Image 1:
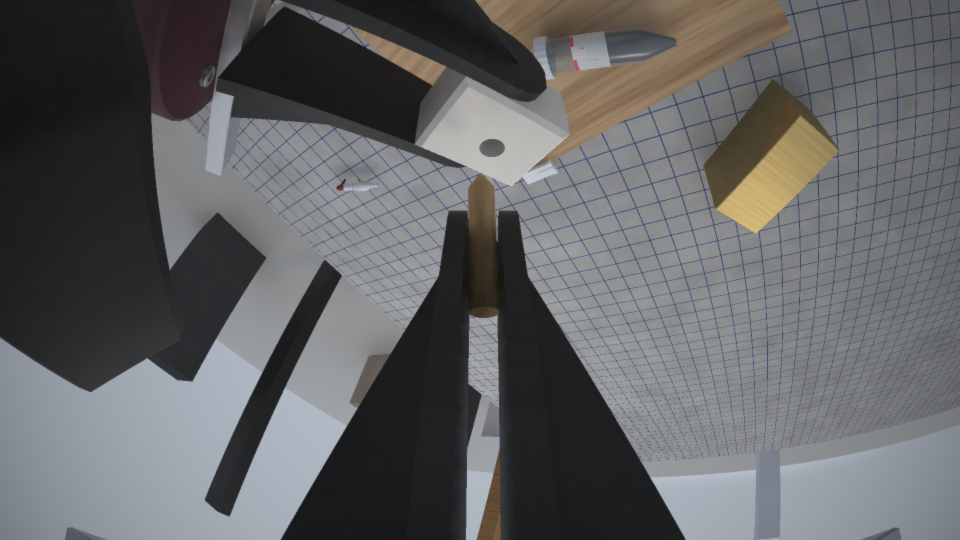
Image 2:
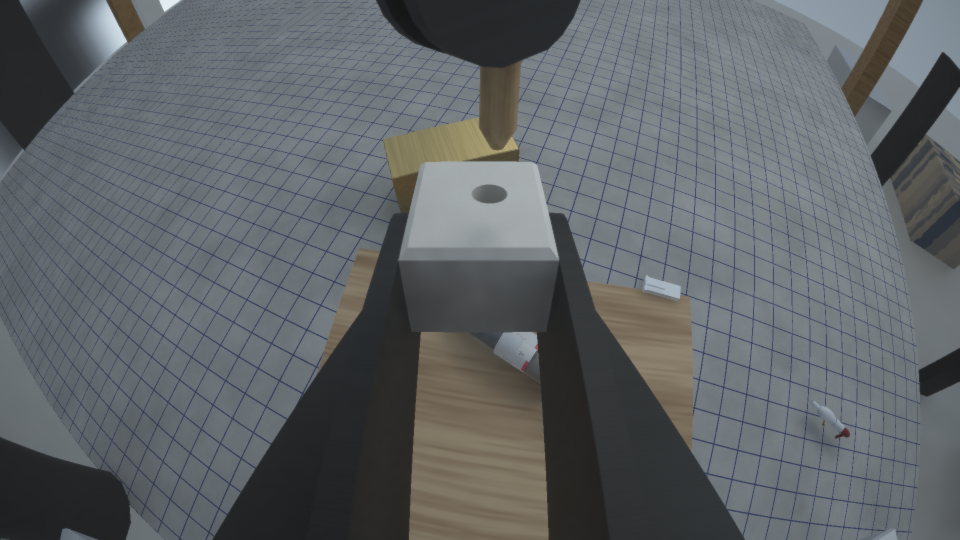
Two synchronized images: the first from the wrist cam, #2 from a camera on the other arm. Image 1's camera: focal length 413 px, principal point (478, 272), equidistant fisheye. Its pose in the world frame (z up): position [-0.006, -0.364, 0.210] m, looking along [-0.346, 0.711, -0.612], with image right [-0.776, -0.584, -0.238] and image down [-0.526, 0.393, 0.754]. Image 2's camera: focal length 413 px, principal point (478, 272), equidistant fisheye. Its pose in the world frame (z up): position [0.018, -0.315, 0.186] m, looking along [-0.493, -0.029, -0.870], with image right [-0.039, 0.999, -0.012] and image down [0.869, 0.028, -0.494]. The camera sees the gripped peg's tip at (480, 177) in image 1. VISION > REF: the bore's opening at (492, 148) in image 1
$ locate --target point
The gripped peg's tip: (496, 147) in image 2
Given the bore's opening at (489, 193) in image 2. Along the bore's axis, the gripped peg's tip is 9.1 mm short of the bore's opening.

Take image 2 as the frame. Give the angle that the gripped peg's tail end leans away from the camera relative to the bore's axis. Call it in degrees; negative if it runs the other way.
2
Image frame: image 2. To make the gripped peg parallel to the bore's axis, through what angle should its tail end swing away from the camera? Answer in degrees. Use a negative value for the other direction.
-2
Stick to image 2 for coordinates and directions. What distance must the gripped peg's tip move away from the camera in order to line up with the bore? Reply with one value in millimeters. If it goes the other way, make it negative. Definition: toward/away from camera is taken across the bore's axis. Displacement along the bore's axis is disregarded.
2.3
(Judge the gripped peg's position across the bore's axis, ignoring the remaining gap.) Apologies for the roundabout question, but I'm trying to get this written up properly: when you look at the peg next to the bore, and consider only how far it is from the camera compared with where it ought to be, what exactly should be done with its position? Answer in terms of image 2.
Move it farther from the camera
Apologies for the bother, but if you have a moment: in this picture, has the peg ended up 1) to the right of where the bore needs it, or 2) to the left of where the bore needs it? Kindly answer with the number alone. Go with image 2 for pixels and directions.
1
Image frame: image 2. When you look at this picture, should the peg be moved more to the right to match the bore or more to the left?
left
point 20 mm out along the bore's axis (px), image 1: (494, 223)
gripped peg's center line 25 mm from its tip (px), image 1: (483, 293)
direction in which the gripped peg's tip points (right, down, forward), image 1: [-0.02, -0.89, 0.45]
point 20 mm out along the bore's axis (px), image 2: (491, 66)
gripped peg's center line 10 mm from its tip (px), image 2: (500, 77)
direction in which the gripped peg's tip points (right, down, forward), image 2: [-0.02, 0.75, 0.66]
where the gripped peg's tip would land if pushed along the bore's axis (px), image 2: (495, 202)
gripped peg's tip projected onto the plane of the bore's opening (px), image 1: (480, 146)
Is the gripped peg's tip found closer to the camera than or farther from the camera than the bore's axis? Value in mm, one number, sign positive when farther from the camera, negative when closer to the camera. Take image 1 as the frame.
-0.7
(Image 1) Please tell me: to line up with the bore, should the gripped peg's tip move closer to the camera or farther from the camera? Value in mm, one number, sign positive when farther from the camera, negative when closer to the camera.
0.7
